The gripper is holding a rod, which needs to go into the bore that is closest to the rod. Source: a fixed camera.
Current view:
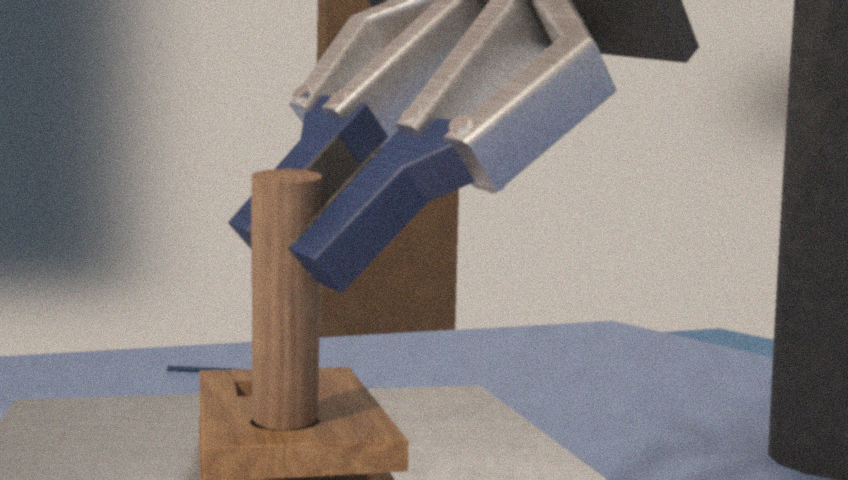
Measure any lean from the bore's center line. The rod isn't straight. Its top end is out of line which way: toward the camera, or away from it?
toward
